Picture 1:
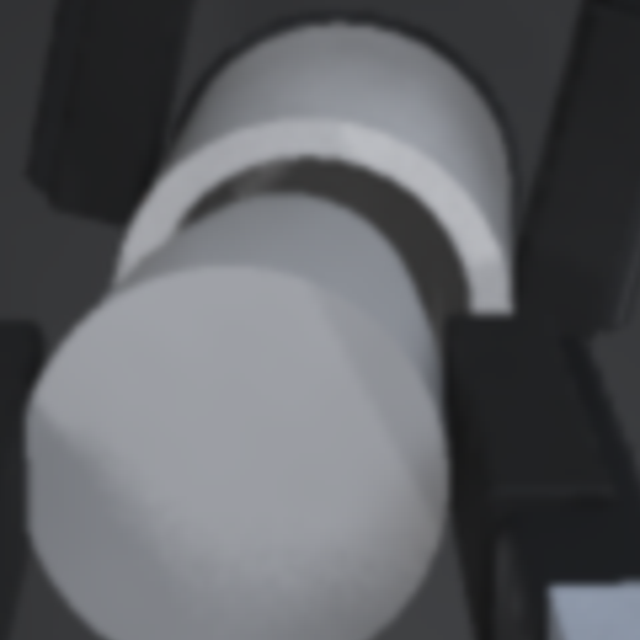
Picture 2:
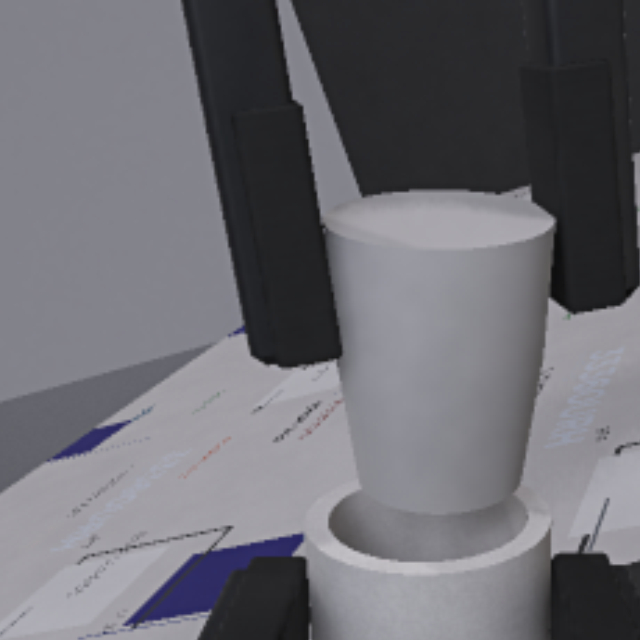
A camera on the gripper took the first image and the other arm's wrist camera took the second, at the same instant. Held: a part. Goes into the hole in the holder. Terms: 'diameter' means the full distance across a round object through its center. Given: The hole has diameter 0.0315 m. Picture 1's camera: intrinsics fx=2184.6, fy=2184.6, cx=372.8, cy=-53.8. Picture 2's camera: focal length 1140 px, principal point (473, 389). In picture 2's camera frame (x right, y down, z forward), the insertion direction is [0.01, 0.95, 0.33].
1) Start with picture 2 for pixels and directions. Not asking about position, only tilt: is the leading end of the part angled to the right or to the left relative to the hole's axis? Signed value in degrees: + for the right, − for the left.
-1
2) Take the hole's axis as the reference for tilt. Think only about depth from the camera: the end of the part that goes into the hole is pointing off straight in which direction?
Away from the camera
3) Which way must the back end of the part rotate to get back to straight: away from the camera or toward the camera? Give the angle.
Away from the camera, 4°
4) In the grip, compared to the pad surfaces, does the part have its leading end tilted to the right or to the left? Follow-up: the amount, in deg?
Left, 6°
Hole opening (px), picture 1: (311, 311)
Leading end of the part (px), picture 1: (285, 326)
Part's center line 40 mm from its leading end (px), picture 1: (233, 474)
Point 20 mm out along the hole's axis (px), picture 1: (291, 389)
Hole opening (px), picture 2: (428, 515)
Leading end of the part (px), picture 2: (440, 473)
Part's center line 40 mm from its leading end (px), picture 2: (439, 220)
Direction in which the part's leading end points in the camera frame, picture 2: [-0.01, 0.92, 0.39]
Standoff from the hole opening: 7 mm
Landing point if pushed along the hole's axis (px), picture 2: (441, 517)
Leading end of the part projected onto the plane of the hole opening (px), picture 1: (293, 299)
